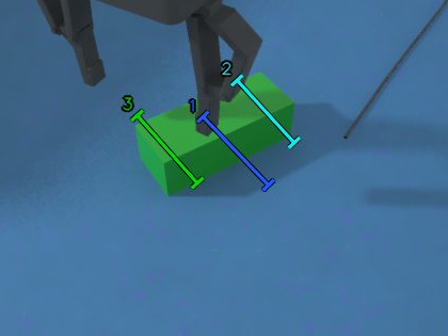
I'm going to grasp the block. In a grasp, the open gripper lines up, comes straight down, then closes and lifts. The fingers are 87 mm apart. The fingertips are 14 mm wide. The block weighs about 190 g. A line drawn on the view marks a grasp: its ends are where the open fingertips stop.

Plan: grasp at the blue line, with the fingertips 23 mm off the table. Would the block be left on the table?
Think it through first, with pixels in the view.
Open fingertips: (203, 116) and (268, 185)
Way in: a finger hits the block at (195, 105).
Answer: Yes.
